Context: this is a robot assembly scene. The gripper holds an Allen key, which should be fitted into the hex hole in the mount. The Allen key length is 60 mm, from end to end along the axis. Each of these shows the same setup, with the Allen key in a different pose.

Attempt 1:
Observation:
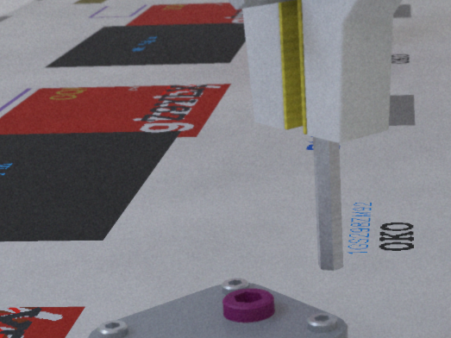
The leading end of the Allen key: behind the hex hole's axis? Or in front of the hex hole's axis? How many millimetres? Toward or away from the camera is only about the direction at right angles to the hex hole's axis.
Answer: behind, 13 mm

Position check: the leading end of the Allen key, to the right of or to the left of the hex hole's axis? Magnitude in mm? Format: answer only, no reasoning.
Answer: right, 16 mm

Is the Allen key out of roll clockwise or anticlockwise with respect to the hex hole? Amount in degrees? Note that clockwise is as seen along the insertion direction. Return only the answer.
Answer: 0°
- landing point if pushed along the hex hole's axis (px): (330,267)

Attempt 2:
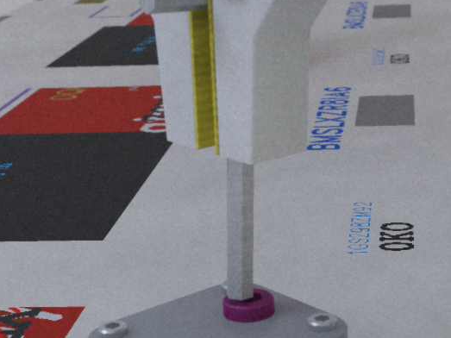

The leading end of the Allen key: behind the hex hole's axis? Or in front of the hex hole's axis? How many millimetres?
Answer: in front, 1 mm

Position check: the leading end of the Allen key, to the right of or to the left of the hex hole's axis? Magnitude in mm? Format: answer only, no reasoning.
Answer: left, 2 mm

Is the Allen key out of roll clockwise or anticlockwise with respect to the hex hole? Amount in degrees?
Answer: 0°
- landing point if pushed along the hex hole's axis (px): (239,300)

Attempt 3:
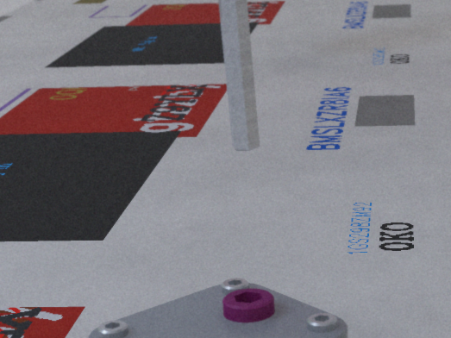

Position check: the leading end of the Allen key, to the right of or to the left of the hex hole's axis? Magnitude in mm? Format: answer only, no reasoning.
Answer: right, 1 mm

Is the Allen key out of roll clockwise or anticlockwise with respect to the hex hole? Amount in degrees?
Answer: anticlockwise, 2°
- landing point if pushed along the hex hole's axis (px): (254,296)

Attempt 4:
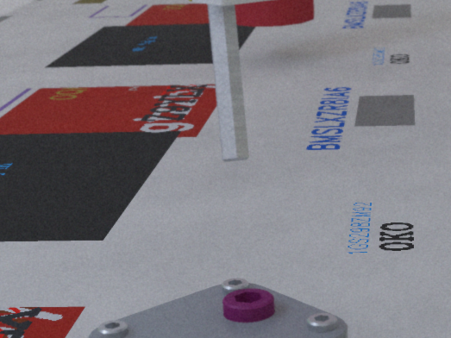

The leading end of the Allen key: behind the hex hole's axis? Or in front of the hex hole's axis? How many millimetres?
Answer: in front, 5 mm

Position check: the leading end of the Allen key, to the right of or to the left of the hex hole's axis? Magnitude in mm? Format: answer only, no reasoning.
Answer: left, 1 mm

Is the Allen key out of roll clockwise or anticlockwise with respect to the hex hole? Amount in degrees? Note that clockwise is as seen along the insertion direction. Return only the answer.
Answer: clockwise, 2°
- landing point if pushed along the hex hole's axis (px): (244,307)

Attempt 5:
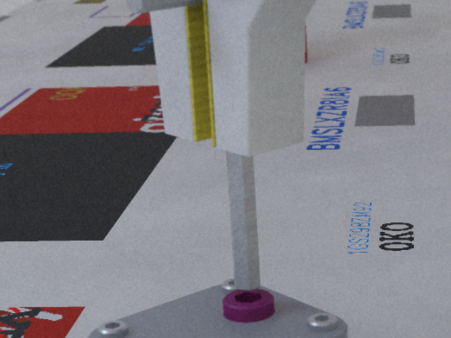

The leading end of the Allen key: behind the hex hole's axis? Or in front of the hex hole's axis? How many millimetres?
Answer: 0 mm

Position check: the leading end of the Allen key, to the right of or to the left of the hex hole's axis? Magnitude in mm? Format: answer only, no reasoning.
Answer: 0 mm

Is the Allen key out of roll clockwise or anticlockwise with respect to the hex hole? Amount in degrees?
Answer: 0°
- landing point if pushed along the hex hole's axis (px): (248,297)

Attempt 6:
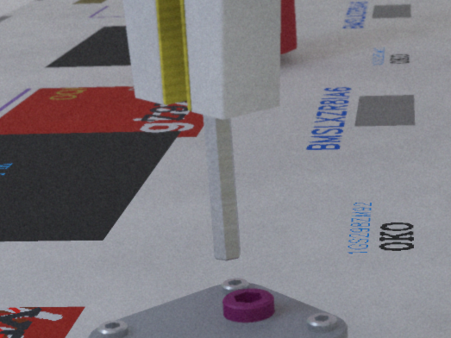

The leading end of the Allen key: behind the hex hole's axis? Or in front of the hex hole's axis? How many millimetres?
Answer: in front, 1 mm

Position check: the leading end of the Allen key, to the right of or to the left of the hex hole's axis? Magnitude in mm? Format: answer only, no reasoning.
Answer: left, 3 mm

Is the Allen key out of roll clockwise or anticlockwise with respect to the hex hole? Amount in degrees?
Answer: clockwise, 14°
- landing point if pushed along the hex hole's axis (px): (230,300)

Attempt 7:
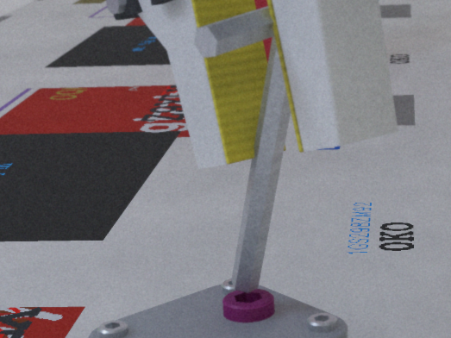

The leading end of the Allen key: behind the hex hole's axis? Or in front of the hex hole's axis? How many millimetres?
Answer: behind, 1 mm

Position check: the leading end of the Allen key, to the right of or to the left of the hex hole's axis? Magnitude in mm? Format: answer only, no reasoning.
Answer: left, 1 mm

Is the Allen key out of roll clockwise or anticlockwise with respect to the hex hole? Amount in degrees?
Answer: anticlockwise, 8°
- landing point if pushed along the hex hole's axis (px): (245,295)

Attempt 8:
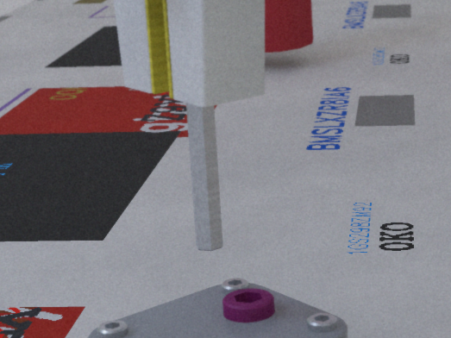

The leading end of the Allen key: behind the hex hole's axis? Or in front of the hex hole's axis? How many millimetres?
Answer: in front, 4 mm

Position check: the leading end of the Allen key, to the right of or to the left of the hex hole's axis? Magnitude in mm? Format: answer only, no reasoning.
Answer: left, 7 mm

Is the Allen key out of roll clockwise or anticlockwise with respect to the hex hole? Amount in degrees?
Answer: anticlockwise, 1°
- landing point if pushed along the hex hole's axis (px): (213,308)
